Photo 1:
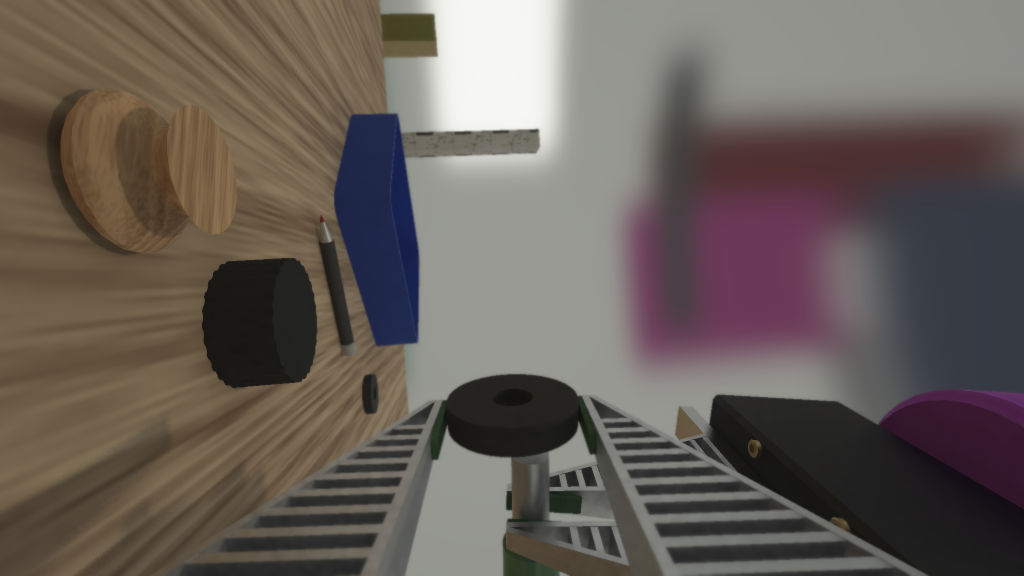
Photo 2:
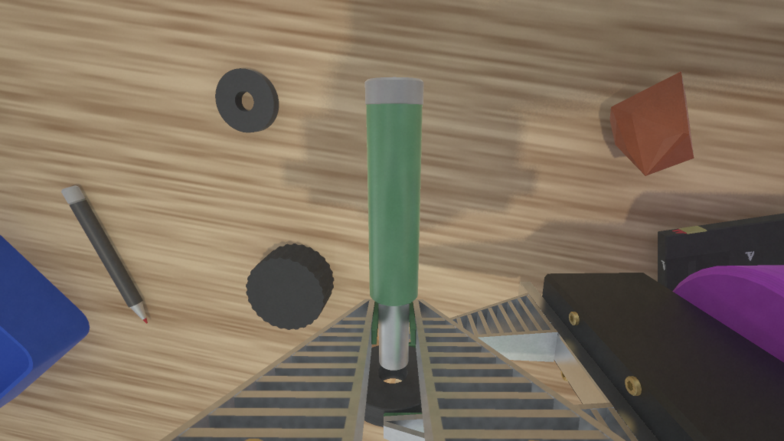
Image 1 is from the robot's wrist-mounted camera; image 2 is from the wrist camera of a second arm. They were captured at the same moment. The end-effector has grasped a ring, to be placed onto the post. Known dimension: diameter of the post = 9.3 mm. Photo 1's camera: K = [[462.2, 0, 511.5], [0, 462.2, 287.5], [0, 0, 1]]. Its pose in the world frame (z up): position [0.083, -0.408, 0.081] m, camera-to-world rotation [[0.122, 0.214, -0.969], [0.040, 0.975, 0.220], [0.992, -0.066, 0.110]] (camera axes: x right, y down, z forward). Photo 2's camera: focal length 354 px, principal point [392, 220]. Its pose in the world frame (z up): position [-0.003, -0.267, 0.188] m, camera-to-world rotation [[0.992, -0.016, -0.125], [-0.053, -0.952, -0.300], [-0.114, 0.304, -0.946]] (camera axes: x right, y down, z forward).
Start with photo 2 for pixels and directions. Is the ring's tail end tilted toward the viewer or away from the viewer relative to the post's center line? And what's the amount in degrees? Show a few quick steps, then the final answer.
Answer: Leading end at [392, 372]
10 mm back along its center line: [392, 396]
If it were straight, that would be at [392, 396]
The difference has a component of 0.2 px away from the viewer
At about 2.2 px/mm, that's 0.2 / 2.2 = 0.1 mm
Its tail end leans asin(0.1 / 10) = 1° that way, so its leading end points toward the viewer
=> 1° away
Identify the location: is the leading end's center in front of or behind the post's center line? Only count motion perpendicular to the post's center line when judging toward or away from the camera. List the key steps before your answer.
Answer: Photo 2: leading end at [392, 372], post at [393, 360]
Photo 1: leading end at [513, 423], post at [530, 454]
Let g be the gap along the axis, d the offset away from photo 2's camera, and s the offset to the right in photo 2
s ≈ -0.3 mm
In photo 2 it looks 3.8 mm out along the axis: 0.79 g - 0.61 d = 3.8
In photo 1 it looks -4.0 mm across the axis (right is positive): -1.0 d + 0.04 s = -4.0
Solving: g = 7.9 mm, d = 4.0 mm
=> Behind
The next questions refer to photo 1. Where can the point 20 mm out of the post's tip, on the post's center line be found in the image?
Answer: [529, 376]
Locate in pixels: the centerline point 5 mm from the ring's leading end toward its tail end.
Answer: [512, 404]
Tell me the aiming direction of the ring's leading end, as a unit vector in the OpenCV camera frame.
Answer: [0.03, 0.98, 0.17]
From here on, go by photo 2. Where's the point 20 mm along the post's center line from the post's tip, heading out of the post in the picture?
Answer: [393, 411]
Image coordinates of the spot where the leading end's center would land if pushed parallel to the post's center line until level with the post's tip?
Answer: [392, 352]
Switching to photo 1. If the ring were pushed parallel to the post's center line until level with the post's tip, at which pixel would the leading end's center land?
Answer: [513, 453]
